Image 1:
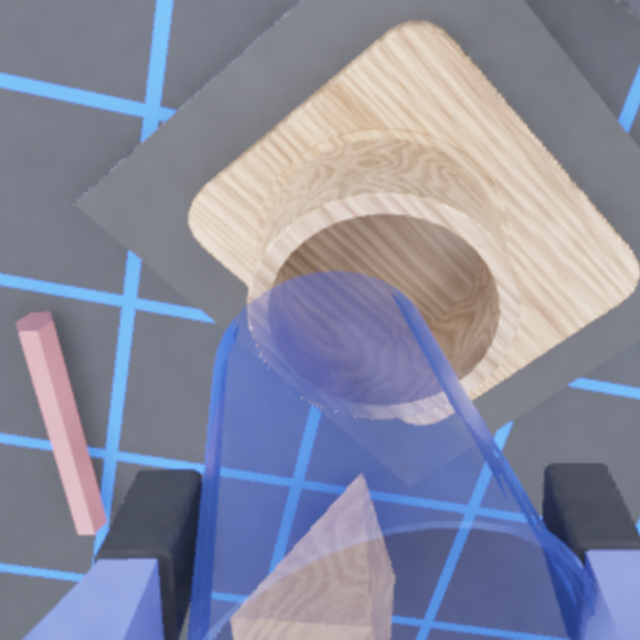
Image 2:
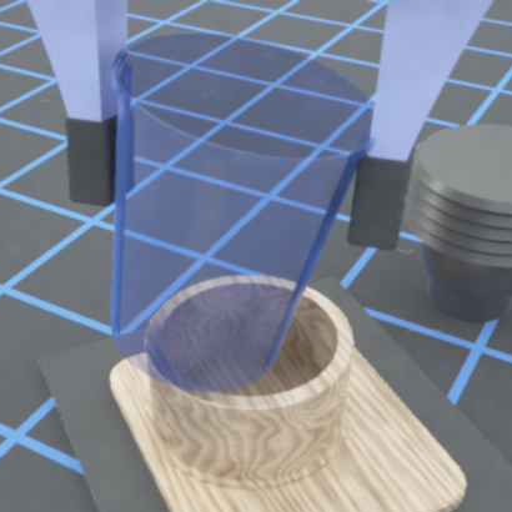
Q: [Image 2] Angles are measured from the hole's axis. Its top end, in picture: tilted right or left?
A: right

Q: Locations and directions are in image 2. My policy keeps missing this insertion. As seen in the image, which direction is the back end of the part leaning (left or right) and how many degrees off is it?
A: Right, 12 degrees

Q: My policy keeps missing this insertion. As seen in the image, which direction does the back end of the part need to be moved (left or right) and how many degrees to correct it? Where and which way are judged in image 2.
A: Left, 12 degrees

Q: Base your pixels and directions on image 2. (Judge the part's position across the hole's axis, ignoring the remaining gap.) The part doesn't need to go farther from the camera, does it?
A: Yes, it does.

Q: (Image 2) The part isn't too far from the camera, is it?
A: No, it isn't.

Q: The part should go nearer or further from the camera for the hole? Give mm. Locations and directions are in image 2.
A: Further, 4 mm.

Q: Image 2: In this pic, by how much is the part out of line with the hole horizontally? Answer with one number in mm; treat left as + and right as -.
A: +14 mm

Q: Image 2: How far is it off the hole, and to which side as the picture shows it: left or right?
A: 14 mm to the left

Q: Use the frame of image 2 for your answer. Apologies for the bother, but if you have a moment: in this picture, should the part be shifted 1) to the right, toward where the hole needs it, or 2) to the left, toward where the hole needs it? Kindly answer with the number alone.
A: 1
